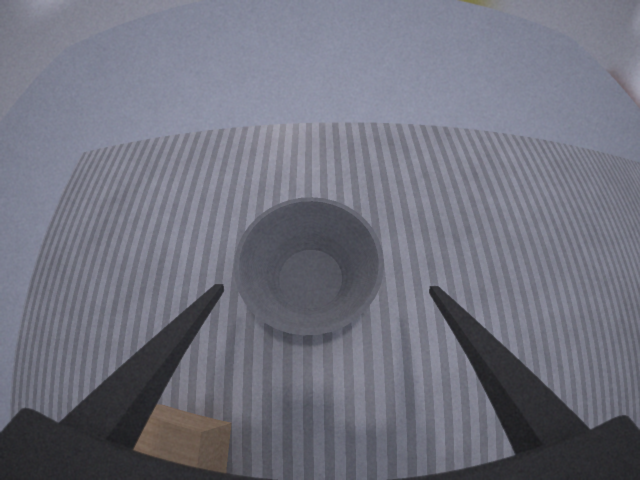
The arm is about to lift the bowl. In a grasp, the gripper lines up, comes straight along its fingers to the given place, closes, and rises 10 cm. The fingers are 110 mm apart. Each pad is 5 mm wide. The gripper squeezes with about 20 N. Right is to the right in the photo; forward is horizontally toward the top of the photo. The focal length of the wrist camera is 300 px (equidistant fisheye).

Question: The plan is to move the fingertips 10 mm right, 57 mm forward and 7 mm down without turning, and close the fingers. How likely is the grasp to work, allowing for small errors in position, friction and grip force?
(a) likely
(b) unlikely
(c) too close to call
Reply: b

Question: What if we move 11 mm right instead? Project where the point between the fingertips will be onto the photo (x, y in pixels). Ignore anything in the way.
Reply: (348, 289)

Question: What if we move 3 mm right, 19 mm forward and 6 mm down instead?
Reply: (332, 261)

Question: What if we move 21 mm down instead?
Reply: (327, 301)

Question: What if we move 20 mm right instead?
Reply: (364, 289)

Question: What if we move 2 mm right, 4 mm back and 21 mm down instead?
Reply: (329, 307)

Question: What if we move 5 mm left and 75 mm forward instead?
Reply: (317, 176)

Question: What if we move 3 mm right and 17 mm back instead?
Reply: (333, 321)

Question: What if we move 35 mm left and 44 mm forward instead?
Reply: (266, 219)
